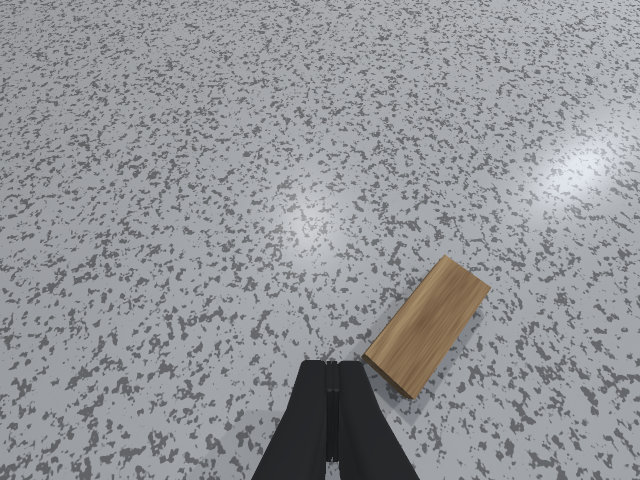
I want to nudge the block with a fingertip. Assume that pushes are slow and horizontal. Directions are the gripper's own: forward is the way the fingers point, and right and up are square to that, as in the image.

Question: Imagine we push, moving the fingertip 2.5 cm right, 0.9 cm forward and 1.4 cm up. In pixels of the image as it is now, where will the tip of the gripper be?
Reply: [395, 345]

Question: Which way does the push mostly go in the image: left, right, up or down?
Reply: right

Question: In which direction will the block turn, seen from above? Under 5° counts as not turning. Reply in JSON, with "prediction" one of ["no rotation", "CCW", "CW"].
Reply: {"prediction": "no rotation"}

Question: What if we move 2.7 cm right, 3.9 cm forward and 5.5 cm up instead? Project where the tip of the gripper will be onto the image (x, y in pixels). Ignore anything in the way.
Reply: [385, 237]

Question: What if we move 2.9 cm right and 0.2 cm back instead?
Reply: [412, 397]

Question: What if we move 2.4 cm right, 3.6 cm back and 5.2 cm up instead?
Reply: [442, 271]

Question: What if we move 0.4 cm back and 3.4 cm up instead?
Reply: [332, 303]
